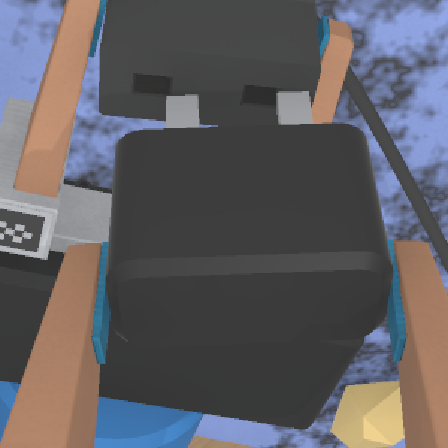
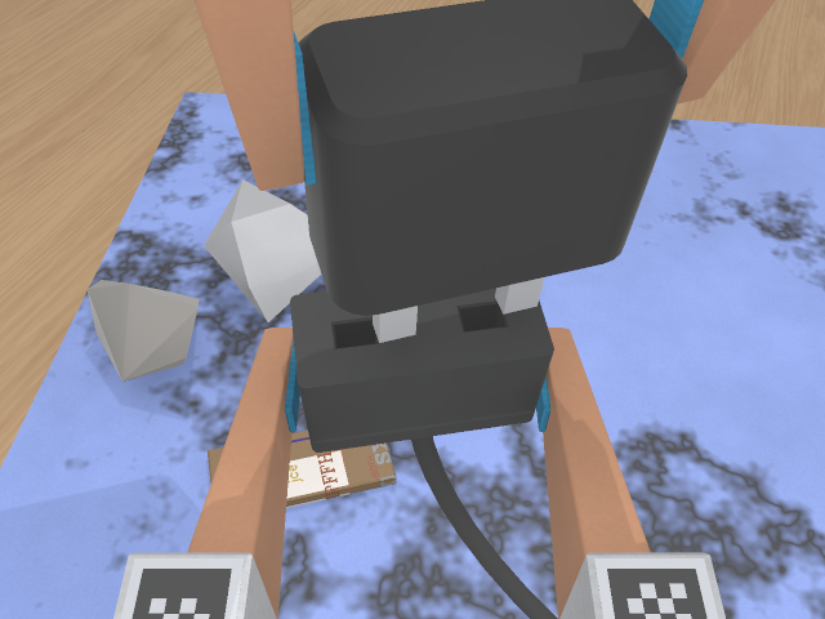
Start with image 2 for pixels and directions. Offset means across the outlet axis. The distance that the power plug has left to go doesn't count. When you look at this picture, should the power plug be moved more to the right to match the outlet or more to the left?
left

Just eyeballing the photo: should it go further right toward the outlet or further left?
It should go further left.

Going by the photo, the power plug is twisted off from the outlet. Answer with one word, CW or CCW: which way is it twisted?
CCW

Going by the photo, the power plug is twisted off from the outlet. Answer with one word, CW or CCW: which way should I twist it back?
CW

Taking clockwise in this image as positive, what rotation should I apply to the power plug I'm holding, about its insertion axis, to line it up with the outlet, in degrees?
+8°

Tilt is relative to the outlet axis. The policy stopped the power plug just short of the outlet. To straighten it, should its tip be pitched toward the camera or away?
Its tip should be pitched away from the camera.

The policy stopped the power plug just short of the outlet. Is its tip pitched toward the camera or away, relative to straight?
Its tip is pitched toward the camera.

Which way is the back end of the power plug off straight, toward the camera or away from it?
Away from the camera, by 4°.

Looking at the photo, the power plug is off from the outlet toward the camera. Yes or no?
No
